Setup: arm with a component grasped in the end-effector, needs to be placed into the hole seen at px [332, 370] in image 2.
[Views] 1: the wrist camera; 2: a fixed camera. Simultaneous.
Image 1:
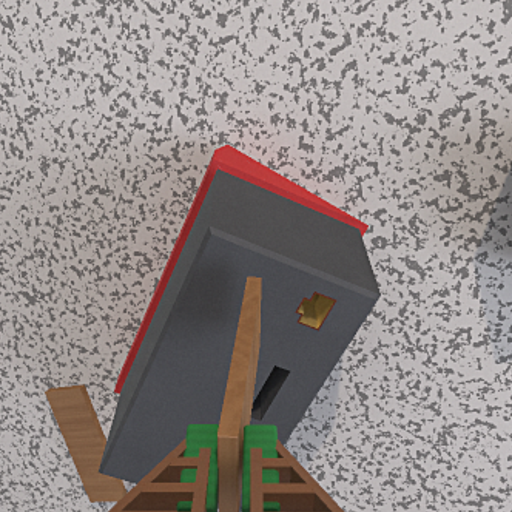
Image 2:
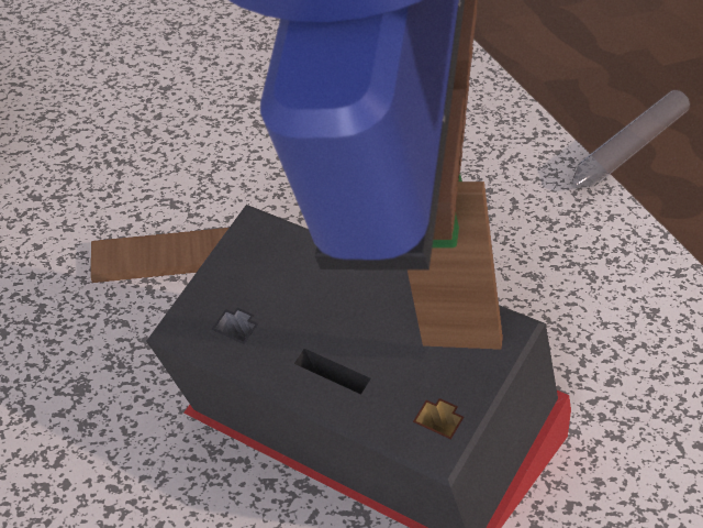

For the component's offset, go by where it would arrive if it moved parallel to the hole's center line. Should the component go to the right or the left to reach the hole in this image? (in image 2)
The left

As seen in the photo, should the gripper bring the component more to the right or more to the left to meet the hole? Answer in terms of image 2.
It should bring it more to the left.

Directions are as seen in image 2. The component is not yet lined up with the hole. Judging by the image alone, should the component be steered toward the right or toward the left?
Toward the left

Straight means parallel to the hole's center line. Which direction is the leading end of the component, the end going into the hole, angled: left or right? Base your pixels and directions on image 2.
left

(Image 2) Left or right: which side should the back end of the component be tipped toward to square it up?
Left

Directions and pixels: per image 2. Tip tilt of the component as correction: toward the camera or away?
As correction, the tip should be tilted 3° away from the camera.

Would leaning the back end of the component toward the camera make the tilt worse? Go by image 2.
No

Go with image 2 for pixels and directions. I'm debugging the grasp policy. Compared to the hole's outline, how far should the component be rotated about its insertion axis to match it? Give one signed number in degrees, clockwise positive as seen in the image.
23°

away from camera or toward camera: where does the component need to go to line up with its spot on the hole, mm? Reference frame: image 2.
away from camera, 12.9 mm

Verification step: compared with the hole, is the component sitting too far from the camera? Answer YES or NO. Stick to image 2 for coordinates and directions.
NO
